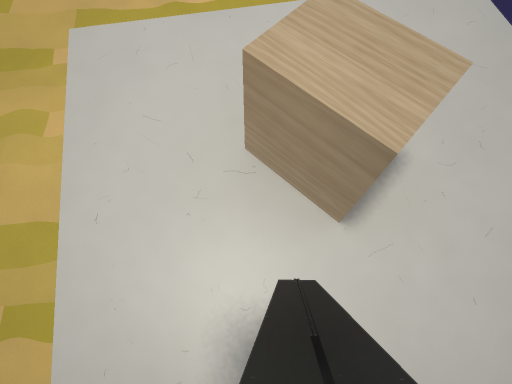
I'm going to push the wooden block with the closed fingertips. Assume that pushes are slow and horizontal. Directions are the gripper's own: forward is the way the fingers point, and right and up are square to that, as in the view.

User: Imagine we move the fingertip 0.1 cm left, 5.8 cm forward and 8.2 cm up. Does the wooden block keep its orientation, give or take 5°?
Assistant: No.

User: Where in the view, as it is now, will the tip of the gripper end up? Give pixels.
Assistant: (284, 79)
